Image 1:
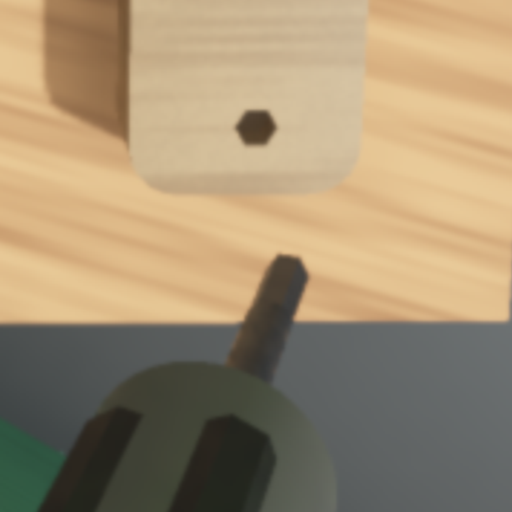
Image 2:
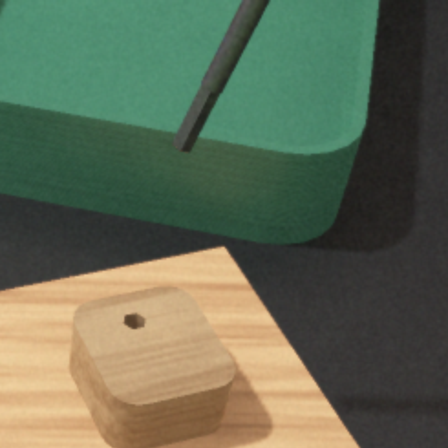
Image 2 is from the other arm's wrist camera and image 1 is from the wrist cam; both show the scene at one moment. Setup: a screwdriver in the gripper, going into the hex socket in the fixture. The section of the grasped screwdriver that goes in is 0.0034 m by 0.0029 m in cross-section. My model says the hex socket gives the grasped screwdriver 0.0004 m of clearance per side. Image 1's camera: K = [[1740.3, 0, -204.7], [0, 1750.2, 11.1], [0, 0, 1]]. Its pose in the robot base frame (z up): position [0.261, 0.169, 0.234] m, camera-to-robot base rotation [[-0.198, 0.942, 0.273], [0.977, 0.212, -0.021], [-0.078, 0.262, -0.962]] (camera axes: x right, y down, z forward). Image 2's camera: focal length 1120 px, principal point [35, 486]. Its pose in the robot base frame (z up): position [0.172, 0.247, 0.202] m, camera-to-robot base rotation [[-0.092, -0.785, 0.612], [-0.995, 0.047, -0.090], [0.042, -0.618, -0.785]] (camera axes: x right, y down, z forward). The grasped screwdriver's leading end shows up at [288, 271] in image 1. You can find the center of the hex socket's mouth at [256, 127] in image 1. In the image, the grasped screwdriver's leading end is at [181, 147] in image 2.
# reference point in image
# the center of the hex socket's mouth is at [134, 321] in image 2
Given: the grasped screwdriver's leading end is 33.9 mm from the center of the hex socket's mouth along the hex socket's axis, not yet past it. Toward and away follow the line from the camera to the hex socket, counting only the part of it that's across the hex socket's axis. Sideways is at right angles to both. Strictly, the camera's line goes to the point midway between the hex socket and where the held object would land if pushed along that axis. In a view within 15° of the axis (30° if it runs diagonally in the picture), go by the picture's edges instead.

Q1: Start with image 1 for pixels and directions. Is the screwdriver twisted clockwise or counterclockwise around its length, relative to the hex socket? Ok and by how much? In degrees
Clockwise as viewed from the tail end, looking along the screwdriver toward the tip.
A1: clockwise, 2.2°

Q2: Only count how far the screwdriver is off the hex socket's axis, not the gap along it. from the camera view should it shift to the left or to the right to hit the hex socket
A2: to the right

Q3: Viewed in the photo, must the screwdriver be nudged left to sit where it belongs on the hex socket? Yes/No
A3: No

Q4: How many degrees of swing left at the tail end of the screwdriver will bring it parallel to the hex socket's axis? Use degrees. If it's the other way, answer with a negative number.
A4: -16.7

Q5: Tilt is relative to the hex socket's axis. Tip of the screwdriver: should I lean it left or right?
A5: Left.
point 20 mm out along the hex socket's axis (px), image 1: [297, 203]
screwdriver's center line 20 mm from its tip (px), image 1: [245, 381]
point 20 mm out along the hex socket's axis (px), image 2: [148, 227]
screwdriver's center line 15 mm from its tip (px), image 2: [228, 54]
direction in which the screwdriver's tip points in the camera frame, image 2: [-0.35, 0.65, 0.67]
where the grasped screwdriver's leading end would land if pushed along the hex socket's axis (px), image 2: [152, 316]
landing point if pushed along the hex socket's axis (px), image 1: [220, 129]
